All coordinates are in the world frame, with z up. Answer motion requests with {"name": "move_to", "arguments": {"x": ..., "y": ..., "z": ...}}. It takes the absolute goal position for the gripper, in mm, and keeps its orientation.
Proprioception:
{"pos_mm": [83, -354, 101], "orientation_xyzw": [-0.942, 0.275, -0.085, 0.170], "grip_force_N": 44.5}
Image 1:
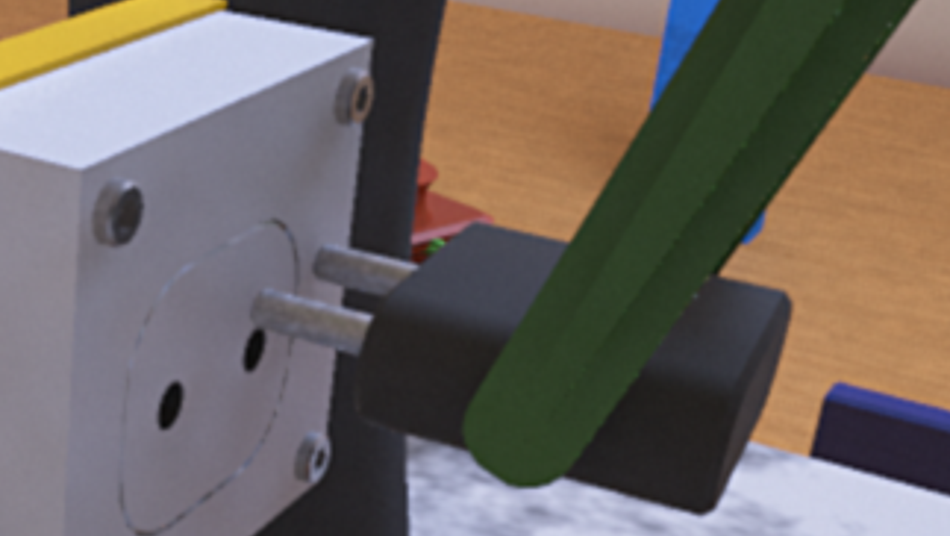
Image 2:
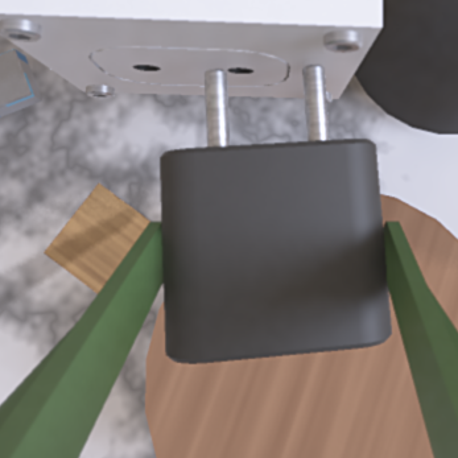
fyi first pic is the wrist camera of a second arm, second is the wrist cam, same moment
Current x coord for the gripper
83
